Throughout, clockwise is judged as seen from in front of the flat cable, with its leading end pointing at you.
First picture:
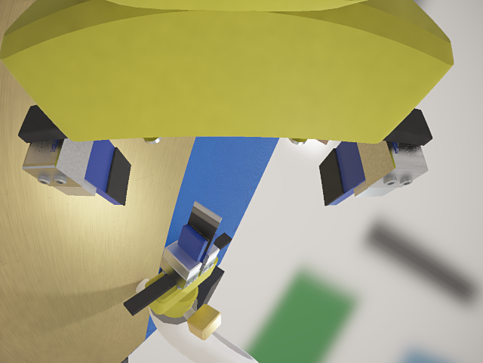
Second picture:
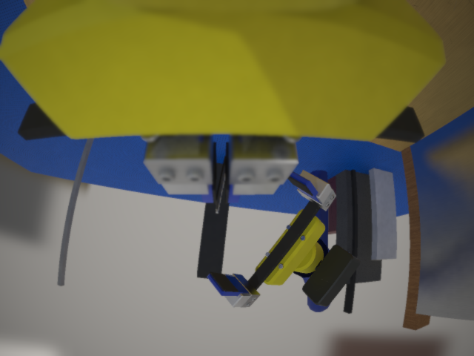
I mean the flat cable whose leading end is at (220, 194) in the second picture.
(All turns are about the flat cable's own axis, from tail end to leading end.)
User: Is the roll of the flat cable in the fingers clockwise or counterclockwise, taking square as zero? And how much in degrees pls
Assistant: counterclockwise, 11°

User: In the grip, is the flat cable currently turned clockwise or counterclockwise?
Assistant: counterclockwise
